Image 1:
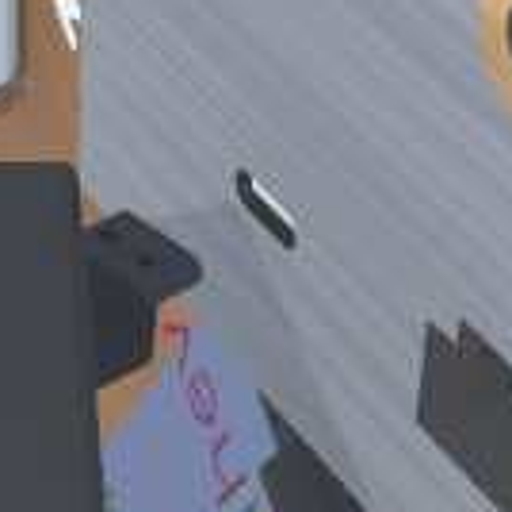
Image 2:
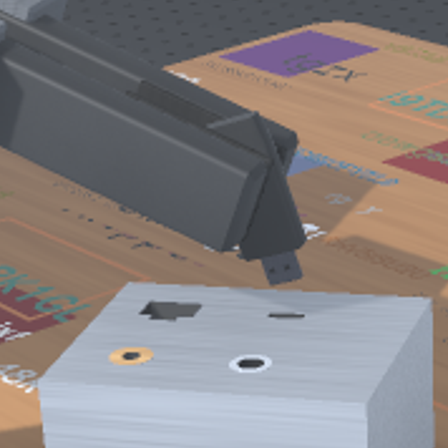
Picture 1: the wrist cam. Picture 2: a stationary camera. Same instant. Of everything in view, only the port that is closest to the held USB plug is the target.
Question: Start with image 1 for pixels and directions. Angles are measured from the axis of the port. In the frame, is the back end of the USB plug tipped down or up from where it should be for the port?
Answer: down
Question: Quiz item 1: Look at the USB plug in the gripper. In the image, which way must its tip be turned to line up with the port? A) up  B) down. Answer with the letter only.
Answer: B
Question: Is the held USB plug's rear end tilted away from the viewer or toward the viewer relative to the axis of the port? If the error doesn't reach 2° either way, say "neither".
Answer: toward
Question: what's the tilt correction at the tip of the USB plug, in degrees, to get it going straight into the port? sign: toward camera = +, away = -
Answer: +14°
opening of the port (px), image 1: [265, 209]
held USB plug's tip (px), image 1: [161, 245]
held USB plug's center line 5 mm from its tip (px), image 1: [106, 272]
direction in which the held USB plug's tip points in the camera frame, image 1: [0.77, -0.38, 0.51]
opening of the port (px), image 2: [286, 315]
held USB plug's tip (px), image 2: [286, 281]
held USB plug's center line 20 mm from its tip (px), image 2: [256, 195]
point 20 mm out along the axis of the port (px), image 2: [281, 228]
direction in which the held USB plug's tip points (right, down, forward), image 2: [0.36, 0.84, 0.41]
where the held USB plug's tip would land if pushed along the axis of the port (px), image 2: [288, 314]
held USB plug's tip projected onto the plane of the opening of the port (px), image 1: [263, 220]
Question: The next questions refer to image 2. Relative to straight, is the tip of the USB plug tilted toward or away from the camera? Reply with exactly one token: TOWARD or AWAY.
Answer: TOWARD
